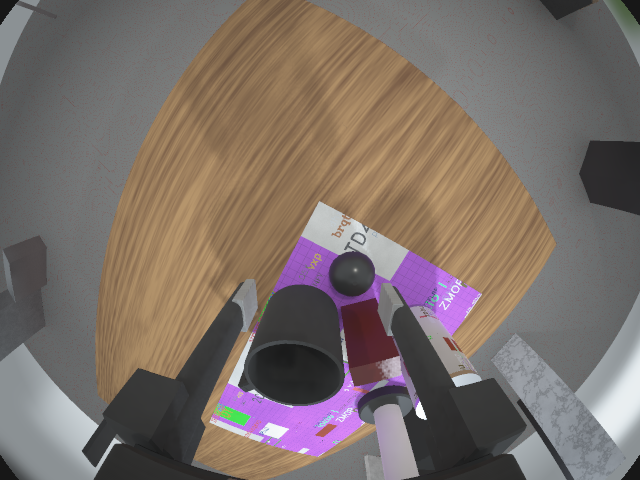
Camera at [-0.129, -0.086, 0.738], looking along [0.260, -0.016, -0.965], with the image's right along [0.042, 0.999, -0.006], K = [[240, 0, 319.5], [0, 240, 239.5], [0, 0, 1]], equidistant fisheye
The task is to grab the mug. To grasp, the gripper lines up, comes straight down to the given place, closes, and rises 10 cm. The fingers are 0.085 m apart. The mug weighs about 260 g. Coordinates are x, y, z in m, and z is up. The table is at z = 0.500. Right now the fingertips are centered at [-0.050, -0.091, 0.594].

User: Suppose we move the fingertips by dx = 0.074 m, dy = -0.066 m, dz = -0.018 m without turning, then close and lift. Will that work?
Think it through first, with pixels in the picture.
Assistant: Open fingertips: [209, 351] and [296, 361]
Their height above the table: 0.077 m
Way in: clear.
The fingers overlap it by 0.021 m from their tips.
Width at the pads: 0.005 m
Once gripped, the pads press on it about 5° from head-on.
Weight: about 260 g
Center of mass: [294, 340], 0.036 m horizontally from the middle of where it's gripped
The pads can hold that.
Answer: Yes

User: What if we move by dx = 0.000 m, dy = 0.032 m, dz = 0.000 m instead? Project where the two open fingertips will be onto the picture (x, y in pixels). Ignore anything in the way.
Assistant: [302, 293] and [421, 293]

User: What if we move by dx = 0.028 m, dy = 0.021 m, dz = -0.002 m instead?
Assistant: [290, 325] and [402, 325]

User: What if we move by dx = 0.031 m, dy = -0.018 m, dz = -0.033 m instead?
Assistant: [251, 307] and [348, 311]

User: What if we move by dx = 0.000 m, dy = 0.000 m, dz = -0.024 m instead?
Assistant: [264, 279] and [372, 282]
